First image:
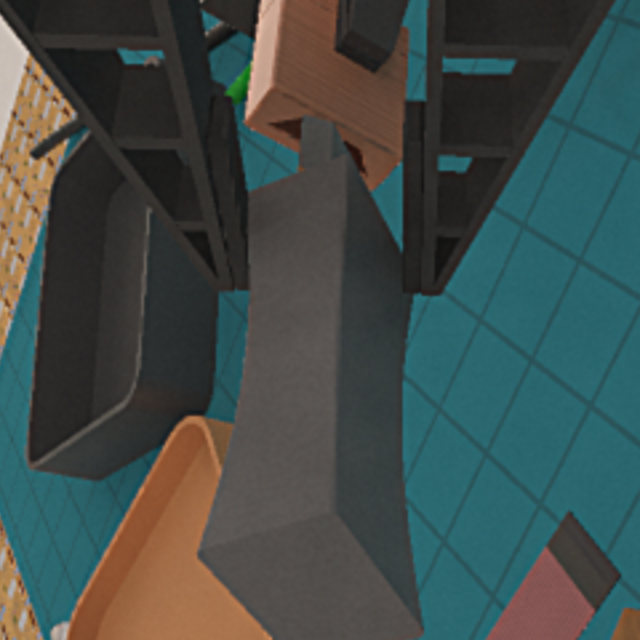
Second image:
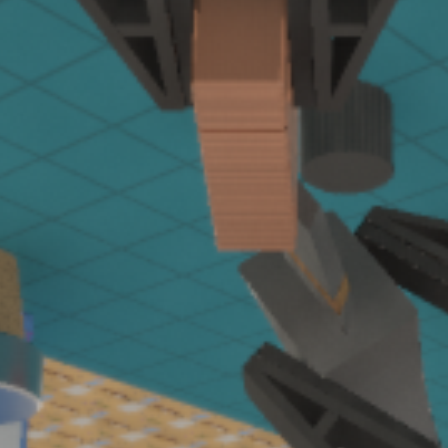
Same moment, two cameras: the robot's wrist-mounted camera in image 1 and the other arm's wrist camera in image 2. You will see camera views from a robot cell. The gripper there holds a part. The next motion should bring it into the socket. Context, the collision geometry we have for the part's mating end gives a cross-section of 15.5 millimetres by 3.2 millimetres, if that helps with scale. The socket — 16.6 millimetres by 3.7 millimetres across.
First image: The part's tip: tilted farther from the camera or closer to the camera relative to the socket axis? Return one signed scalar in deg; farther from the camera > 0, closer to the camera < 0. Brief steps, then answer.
Tip at x=338, y=153
50 mm back along its center line: x=325, y=399
If it were straight, that would be at x=313, y=453
The difference has a component of 47.0 px closer to the camera
At about 4.57 px/mm, that's 47.0 / 4.57 = 10.3 mm
Its back end leans asin(10.3 / 50) = 12° that way, so its tip points farther from the camera
Answer: 12
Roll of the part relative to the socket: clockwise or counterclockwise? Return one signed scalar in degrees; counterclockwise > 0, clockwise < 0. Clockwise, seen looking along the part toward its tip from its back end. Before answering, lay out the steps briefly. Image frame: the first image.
Across its tip, its midline runs from x=328, y=157 to x=347, y=149
Matched to the socket, that would run from x=332, y=161 to x=343, y=145
So it's rolled about 32° clockwise
Answer: -32
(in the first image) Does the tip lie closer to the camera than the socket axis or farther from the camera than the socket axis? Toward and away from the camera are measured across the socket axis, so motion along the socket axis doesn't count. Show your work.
The first image: tip at x=338, y=153, socket at x=324, y=143
The second image: tip at x=288, y=187, socket at x=259, y=170
Let g be the gap along the axis, d the offset away from the first image's camera, and s the offset to the right in the first image
s ≈ 2.0 mm
In the first image it looks 1.2 mm out along the axis: 0.7 g + 0.72 d - 0.01 s = 1.2
In the second image it looks 2.2 mm out along the axis: 0.6 g - 0.45 d - 0.66 s = 2.2
Solving: g = 4.1 mm, d = -2.3 mm
Answer: Closer
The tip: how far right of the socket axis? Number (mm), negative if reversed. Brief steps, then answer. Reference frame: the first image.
Tip at x=338, y=153, socket at x=324, y=143
Gap along the axis ≈ 4.2 mm
Pushed straight in, it lands at x=339, y=132
Its miss has a component of 14.0 px right
Scale that way ≈ 6.96 px/mm
Offset = 14.0 / 6.96 = 2.0 mm
Answer: 2.0
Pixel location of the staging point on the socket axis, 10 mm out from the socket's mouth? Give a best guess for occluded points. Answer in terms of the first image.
x=320, y=194
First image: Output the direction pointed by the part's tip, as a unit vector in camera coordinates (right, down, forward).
[-0.02, -0.77, 0.64]
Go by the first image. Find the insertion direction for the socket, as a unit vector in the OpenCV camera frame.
[0.03, -0.88, 0.47]
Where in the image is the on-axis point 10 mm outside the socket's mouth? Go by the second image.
x=265, y=221
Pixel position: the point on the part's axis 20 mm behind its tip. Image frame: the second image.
x=325, y=288
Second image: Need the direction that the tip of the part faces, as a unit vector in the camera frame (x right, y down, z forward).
[-0.19, -0.52, -0.83]
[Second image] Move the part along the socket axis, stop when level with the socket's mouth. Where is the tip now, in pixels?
x=286, y=165
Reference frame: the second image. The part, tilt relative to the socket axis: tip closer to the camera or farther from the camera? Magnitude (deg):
6° farther
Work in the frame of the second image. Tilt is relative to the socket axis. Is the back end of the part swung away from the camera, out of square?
No
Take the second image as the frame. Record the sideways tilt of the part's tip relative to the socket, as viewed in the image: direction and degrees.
Left, 10°
